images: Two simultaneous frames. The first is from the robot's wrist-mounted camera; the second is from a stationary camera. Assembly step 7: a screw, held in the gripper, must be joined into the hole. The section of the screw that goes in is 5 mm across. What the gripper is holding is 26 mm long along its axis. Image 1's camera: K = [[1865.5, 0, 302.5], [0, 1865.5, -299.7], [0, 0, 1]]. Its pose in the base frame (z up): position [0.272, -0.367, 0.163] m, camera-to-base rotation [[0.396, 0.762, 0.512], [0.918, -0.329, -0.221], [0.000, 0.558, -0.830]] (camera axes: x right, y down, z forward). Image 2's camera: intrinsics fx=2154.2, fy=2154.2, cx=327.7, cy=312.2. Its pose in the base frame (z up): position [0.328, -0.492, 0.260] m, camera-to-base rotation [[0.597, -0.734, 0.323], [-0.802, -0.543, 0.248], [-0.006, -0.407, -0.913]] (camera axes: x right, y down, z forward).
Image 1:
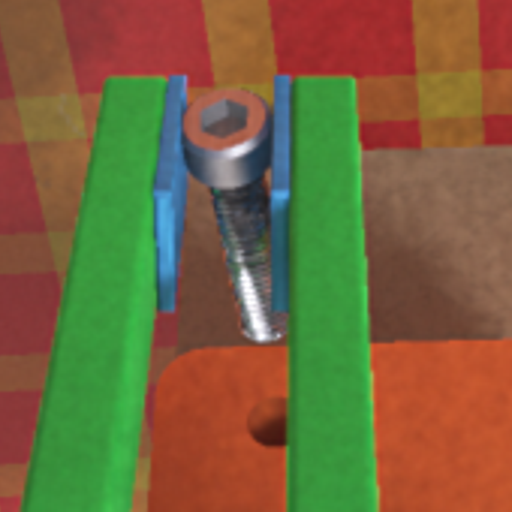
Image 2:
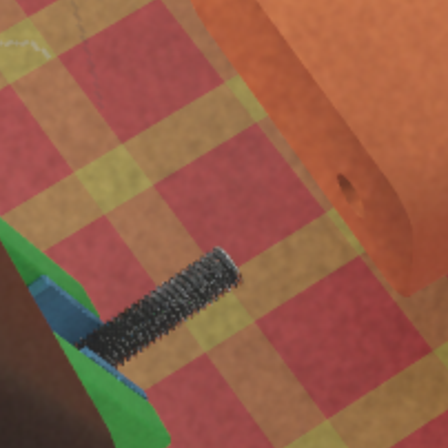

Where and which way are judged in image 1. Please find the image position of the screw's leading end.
(267, 319)
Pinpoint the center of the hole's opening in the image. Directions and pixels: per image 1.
(276, 421)
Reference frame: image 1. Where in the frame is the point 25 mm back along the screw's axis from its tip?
(225, 123)
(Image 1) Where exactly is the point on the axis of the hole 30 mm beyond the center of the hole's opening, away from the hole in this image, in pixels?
(257, 204)
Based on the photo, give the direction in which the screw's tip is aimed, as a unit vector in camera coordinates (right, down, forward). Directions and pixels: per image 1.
[0.13, 0.82, 0.55]
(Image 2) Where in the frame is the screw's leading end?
(230, 264)
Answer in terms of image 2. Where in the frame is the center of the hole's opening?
(351, 195)
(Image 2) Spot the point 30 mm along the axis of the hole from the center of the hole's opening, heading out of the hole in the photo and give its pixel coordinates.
(107, 335)
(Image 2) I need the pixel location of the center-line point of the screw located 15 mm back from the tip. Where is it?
(112, 344)
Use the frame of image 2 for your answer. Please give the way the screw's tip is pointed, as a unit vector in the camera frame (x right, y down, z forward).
[0.80, -0.56, 0.24]
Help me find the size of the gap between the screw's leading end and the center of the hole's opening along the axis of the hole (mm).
15.1 mm
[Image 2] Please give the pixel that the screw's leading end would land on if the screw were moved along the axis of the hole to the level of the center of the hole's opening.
(351, 195)
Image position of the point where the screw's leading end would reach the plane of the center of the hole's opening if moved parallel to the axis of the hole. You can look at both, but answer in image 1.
(276, 423)
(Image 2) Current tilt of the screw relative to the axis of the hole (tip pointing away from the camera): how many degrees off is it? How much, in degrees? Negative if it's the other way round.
2
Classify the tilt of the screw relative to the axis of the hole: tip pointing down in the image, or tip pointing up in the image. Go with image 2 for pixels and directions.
up
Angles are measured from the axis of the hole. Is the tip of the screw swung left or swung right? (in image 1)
It's swung right.
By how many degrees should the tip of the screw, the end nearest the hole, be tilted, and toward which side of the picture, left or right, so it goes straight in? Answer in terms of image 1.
5° to the left
